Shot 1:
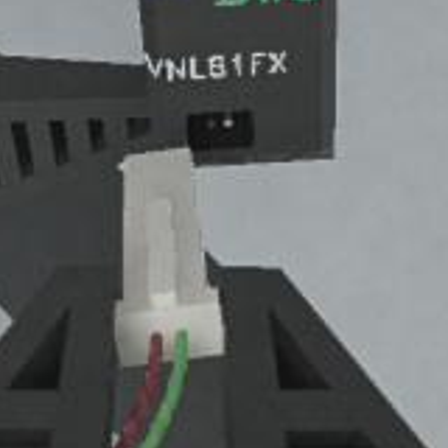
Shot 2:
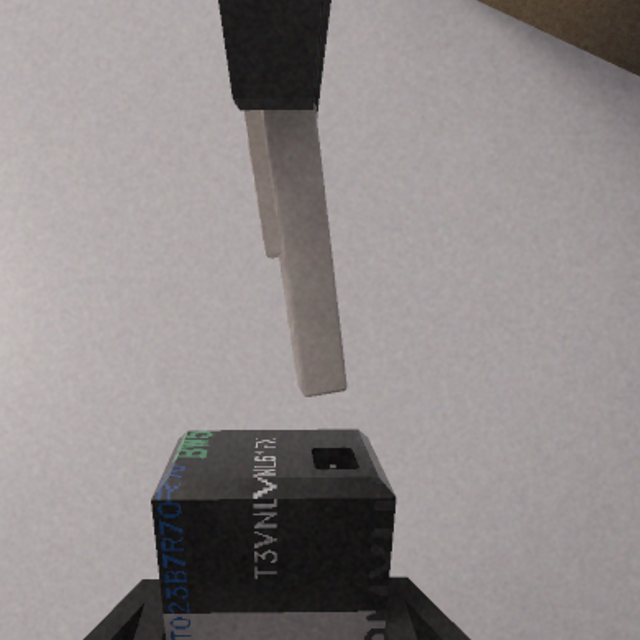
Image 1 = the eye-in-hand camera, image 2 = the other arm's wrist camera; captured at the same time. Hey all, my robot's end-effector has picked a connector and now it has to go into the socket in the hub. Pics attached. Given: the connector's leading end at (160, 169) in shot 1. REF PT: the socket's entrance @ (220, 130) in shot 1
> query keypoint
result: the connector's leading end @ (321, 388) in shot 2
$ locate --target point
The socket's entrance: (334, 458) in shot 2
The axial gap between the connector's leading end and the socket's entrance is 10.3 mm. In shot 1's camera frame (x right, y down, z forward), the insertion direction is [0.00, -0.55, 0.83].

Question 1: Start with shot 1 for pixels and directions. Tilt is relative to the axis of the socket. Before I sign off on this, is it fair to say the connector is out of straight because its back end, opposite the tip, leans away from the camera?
No

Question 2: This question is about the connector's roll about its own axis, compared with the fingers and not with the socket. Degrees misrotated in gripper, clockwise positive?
-8°

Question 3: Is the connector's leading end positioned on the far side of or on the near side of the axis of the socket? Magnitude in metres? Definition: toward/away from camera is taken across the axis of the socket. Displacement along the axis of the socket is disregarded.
0.0021 m to the near side

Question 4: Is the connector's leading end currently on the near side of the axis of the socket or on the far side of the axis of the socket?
near side

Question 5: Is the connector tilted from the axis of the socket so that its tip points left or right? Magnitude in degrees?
2° left

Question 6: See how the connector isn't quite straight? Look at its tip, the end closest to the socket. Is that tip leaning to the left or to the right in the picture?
Left
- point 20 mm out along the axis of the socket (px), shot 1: (228, 241)
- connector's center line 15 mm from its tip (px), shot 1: (164, 241)
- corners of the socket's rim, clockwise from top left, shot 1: (185, 113), (253, 109), (254, 147), (188, 151)
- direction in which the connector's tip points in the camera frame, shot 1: [-0.03, -0.42, 0.91]
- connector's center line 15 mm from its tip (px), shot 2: (301, 233)
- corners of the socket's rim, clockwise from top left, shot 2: (310, 447), (351, 447), (360, 469), (315, 469)
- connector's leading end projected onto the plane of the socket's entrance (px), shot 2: (319, 478)
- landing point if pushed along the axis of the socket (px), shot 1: (161, 117)

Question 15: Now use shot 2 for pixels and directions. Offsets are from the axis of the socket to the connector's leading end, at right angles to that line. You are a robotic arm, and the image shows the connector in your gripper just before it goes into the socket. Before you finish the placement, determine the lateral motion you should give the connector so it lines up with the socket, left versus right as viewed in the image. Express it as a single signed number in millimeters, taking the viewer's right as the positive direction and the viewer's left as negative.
+1.7 mm

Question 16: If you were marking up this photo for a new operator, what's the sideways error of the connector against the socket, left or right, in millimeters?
Left, 1.7 mm

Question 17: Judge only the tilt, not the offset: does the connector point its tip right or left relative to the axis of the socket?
right

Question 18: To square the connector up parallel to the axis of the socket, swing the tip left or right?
left
